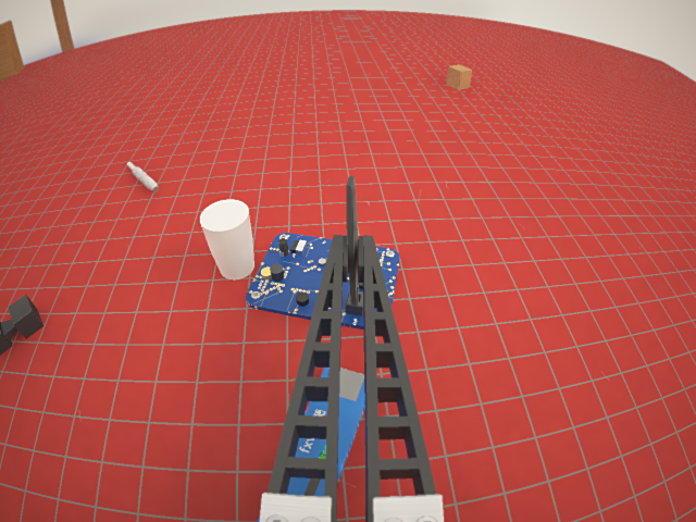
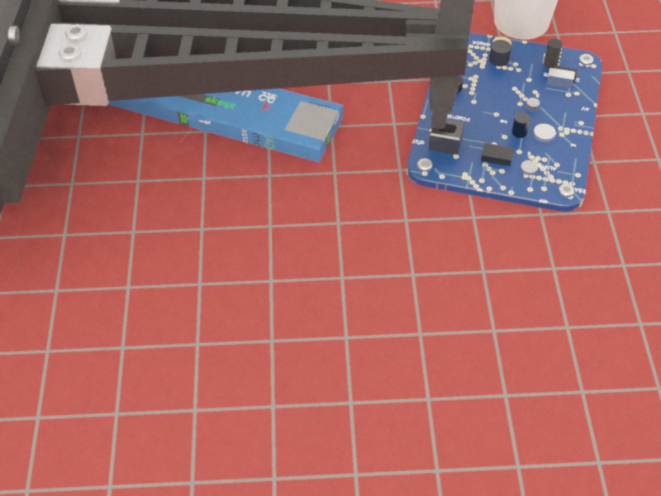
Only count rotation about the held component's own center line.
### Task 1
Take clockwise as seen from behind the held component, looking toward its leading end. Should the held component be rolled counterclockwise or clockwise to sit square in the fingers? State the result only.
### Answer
counterclockwise
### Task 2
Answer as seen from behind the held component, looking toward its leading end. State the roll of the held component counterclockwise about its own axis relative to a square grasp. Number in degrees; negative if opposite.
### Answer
-8
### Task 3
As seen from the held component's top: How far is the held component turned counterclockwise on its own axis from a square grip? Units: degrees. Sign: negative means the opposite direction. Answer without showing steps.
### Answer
-8
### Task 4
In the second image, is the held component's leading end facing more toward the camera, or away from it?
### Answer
away
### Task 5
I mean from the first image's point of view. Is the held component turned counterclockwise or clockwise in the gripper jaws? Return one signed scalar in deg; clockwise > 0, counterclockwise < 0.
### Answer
8
